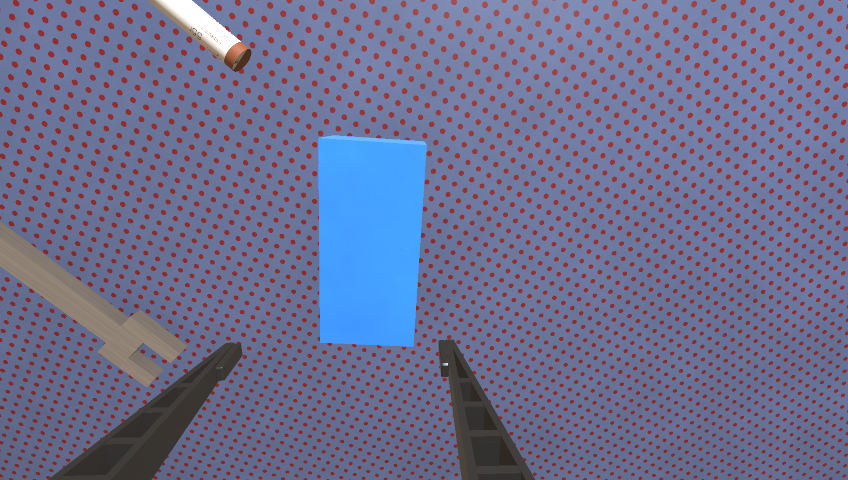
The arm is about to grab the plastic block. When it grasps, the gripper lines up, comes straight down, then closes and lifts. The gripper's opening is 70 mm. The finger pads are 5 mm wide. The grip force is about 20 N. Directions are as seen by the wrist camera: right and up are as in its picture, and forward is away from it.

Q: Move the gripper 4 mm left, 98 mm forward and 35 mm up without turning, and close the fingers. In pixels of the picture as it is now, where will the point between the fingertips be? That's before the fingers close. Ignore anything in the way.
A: (367, 245)

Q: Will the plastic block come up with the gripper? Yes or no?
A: Yes

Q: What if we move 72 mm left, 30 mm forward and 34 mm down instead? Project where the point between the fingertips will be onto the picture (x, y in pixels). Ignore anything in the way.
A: (190, 406)

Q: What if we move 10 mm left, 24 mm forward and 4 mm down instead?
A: (328, 340)

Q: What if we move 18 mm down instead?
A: (341, 397)

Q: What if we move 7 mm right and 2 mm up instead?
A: (359, 342)

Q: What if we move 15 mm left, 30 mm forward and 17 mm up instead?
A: (321, 289)

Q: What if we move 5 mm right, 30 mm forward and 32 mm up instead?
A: (367, 255)

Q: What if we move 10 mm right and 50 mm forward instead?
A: (384, 319)

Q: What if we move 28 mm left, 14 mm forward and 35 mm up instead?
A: (279, 249)
